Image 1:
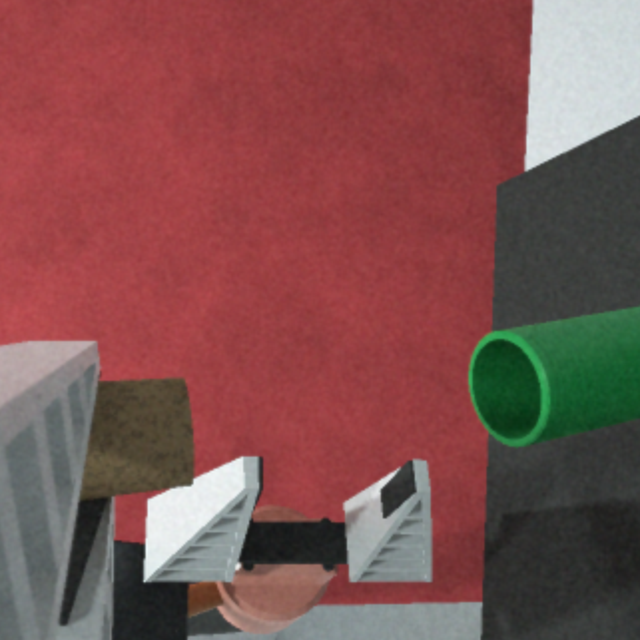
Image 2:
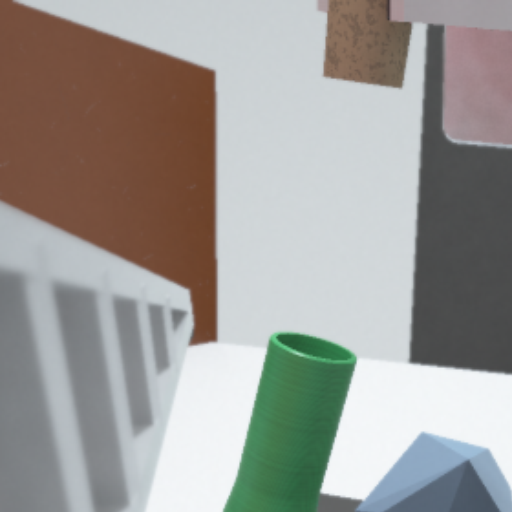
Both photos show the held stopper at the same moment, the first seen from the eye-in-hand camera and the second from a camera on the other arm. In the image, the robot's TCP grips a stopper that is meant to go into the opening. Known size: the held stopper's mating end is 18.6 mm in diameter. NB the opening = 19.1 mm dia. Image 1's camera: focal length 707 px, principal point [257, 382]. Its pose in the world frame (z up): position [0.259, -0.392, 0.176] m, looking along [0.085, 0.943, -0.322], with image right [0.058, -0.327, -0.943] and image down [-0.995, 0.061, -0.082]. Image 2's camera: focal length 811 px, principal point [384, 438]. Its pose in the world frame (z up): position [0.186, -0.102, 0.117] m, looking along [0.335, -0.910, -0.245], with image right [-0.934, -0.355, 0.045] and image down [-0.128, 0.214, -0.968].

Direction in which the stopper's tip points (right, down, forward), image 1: [0.98, -0.07, 0.21]
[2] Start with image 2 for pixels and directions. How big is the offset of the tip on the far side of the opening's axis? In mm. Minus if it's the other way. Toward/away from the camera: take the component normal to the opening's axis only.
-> -1
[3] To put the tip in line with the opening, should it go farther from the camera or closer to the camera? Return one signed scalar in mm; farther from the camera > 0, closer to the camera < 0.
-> 1
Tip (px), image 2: [362, 82]
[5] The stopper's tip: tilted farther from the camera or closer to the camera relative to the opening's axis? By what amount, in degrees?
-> 4° farther
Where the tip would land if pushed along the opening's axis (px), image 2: [297, 342]
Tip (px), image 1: [186, 431]
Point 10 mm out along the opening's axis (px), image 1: [460, 398]
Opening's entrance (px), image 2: [314, 346]
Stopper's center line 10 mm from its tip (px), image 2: [368, 32]
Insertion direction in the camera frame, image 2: [-0.27, 0.91, 0.32]
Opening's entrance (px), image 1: [504, 389]
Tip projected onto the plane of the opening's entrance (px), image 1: [492, 372]
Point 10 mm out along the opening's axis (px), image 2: [324, 307]
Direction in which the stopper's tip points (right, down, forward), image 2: [-0.14, 0.90, 0.40]
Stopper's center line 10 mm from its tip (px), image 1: [124, 437]
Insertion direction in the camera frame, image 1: [0.93, -0.16, 0.33]
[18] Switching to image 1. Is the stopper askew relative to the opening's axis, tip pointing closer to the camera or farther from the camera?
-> Closer
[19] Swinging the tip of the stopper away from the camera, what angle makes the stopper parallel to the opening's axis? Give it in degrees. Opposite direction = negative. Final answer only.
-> 7
